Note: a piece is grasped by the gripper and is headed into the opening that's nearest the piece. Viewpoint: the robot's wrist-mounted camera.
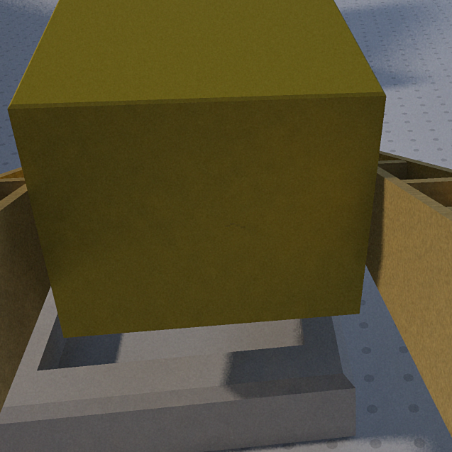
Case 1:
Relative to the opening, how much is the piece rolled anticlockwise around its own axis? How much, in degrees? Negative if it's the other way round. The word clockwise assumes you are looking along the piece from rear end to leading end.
3

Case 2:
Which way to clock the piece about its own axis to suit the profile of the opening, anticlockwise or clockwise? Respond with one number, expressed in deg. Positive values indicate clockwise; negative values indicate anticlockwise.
3

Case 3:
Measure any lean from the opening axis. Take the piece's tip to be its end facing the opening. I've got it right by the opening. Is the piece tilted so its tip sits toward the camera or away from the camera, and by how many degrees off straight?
Tip away from the camera, 7°

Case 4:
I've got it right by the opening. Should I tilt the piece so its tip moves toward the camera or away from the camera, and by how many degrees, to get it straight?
Tip toward the camera, 7°

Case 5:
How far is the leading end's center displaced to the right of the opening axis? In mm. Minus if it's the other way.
7.3

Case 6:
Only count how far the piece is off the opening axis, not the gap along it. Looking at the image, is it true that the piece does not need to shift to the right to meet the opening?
Yes

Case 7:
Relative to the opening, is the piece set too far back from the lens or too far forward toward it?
Too far forward toward the lens, 9.1 mm.

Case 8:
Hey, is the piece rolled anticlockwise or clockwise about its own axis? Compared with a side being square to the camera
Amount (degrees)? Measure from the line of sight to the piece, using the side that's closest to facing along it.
0 degrees

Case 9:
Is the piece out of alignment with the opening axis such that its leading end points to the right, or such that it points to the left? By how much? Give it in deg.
3 degrees left
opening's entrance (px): (181, 276)
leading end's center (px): (211, 234)
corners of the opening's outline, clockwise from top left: (89, 225), (286, 209), (304, 344), (36, 370)
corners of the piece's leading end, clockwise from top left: (97, 172), (313, 161), (359, 315), (64, 339)
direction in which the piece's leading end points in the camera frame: [-0.03, 0.83, 0.56]

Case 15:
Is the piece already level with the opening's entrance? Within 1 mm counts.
no
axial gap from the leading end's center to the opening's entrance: 15.5 mm
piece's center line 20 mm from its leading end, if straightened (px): (199, 143)
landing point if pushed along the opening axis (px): (219, 296)
